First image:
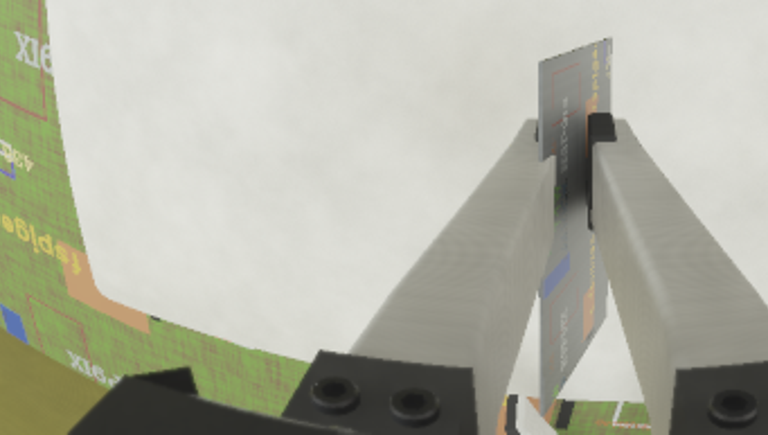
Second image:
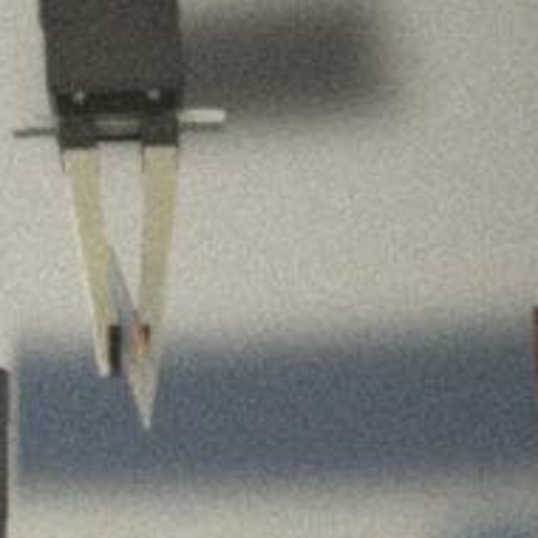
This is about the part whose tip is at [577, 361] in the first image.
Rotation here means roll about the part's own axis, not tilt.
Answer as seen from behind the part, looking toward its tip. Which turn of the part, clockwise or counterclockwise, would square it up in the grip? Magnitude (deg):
18° counterclockwise
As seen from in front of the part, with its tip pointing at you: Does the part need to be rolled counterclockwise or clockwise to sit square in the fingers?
clockwise
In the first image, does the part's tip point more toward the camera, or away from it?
away
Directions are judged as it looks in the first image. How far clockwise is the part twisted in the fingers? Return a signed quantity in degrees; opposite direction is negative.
18
